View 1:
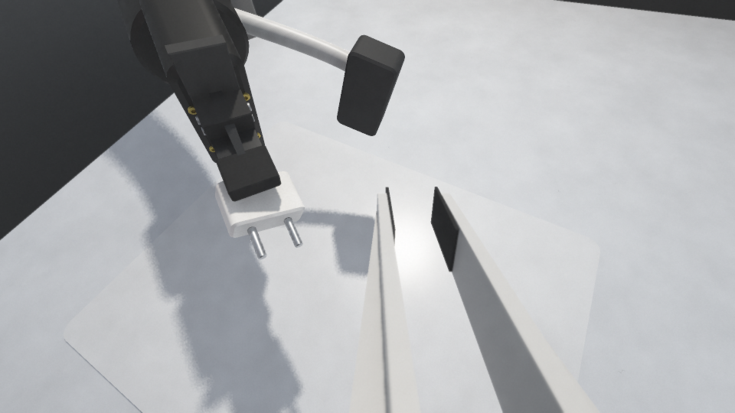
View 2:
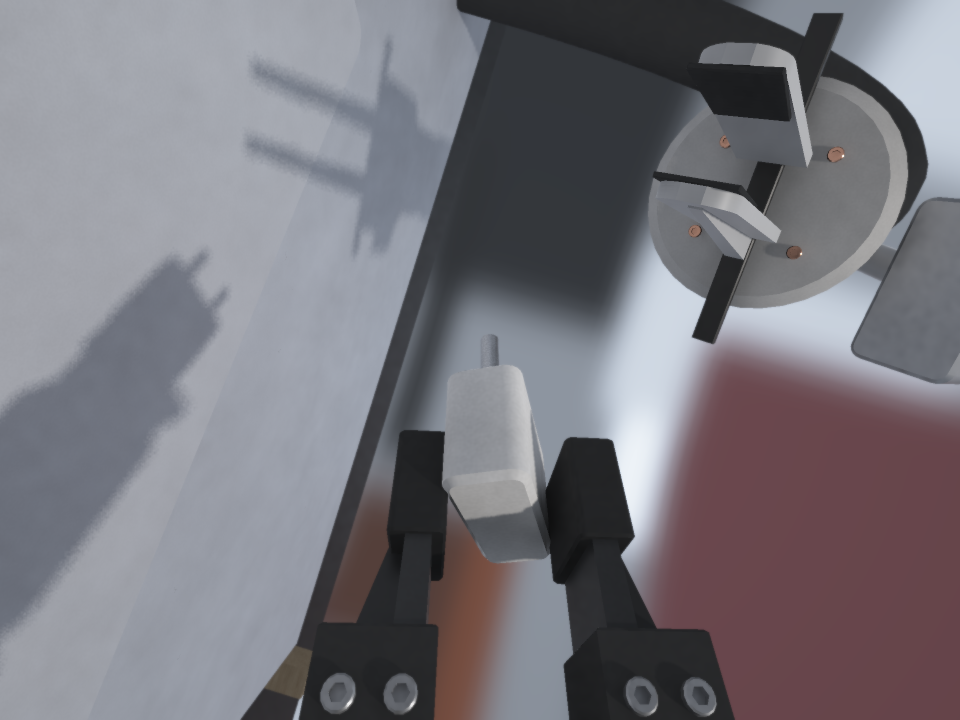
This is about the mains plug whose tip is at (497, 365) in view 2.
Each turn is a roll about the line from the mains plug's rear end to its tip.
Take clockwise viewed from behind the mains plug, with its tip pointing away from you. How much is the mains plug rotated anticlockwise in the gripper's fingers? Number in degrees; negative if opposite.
18
